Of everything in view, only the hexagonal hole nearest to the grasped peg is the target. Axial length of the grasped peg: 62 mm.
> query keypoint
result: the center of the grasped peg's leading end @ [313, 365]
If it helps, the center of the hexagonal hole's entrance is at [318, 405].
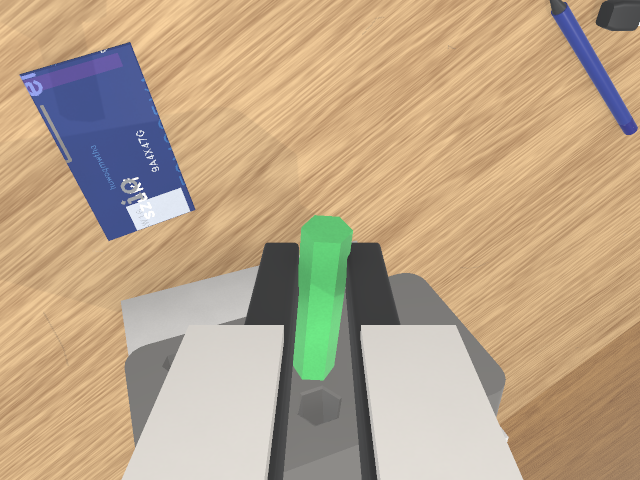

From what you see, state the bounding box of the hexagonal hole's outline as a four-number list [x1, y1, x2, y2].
[298, 388, 339, 423]
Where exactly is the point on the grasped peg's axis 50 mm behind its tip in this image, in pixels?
[323, 260]
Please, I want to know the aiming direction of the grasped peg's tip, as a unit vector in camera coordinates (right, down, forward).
[-0.08, 0.79, 0.61]
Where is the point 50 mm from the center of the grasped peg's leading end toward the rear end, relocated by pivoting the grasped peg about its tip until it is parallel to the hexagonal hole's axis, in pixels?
[307, 257]
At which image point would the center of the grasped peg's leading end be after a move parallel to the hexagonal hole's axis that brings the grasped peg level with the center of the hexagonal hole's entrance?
[314, 397]
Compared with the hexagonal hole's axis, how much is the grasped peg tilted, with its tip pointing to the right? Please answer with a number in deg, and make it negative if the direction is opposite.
-6
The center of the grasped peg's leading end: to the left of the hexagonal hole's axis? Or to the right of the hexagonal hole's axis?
left
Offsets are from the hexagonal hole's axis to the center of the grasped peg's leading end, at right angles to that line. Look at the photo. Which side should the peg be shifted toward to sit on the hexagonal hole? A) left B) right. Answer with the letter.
B
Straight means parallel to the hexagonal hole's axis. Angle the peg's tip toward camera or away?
toward
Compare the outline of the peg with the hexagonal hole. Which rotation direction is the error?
Clockwise
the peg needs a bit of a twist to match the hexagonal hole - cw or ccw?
ccw
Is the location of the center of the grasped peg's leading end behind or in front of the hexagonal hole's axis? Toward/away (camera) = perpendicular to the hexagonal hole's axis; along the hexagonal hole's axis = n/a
behind
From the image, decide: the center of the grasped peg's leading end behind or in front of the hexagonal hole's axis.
behind
